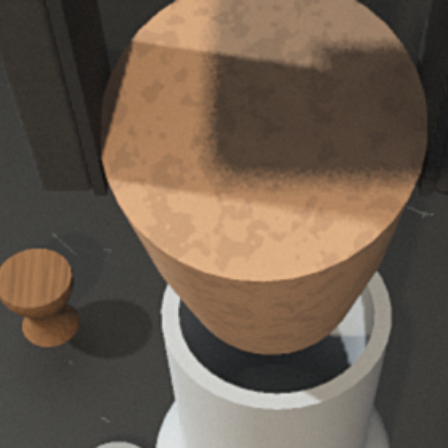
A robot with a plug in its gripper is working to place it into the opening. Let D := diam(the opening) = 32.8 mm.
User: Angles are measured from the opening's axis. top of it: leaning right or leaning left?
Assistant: left
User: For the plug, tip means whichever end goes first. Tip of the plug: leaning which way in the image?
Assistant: Right
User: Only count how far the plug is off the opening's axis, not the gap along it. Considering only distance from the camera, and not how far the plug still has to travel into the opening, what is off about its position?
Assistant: It is too close to the camera
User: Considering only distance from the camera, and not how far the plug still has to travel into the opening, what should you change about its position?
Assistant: Move it farther from the camera
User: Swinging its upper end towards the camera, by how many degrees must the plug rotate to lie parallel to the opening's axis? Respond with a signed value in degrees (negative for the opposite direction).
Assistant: -19
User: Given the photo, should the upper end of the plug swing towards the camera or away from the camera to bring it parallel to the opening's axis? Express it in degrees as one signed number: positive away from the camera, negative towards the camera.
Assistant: 19
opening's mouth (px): (276,309)
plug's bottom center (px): (271,267)
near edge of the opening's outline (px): (275,393)
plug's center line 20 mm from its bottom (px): (268,212)
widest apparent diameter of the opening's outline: 196 px
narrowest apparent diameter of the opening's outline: 158 px
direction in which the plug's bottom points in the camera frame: [0.03, 0.16, 0.99]
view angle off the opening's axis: 37°
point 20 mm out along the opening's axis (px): (278,227)
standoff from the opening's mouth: 12.7 mm
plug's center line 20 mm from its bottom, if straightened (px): (273,169)
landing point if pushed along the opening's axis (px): (271,317)
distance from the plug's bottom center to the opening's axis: 1.7 mm
